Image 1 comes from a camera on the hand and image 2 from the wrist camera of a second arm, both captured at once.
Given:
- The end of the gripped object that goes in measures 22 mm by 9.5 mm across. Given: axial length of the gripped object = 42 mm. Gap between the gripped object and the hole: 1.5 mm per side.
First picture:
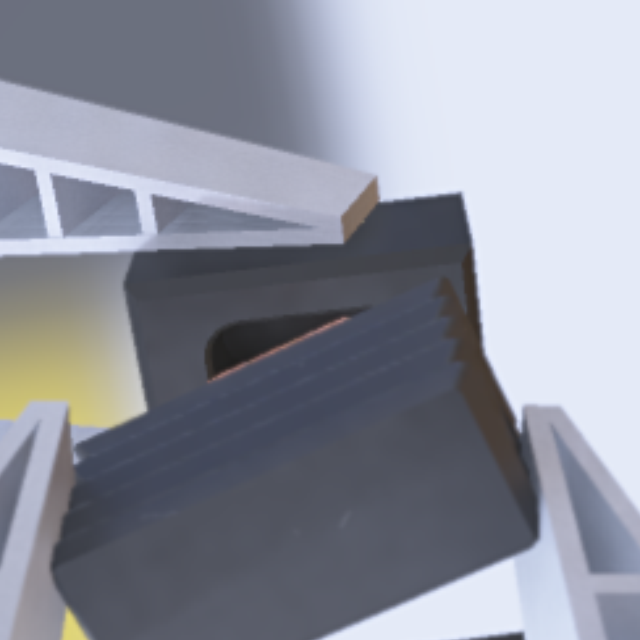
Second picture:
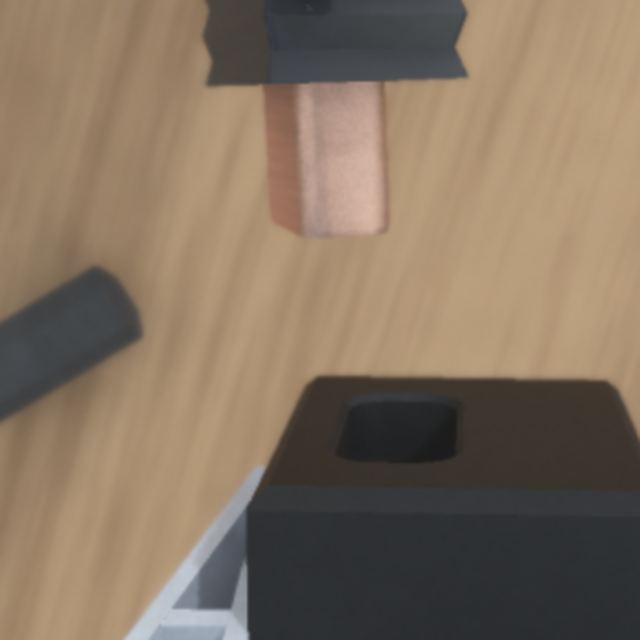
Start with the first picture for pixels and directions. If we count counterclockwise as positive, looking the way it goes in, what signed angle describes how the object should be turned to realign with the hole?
-18°

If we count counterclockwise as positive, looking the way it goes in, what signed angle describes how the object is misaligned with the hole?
18°

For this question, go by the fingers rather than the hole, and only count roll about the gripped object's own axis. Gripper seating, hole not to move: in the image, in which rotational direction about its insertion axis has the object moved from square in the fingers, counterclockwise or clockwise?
Counterclockwise

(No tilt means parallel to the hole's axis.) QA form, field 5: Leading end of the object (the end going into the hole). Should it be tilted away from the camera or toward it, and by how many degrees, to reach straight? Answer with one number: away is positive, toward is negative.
-3°

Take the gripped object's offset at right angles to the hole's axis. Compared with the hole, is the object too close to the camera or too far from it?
Too close

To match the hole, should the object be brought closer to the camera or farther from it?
Farther

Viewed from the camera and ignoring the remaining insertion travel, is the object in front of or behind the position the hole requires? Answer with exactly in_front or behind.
in_front

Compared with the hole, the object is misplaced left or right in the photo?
Left

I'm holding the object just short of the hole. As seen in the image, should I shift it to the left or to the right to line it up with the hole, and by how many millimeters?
To the right, 1.3 mm

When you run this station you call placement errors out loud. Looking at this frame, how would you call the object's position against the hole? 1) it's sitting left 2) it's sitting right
1
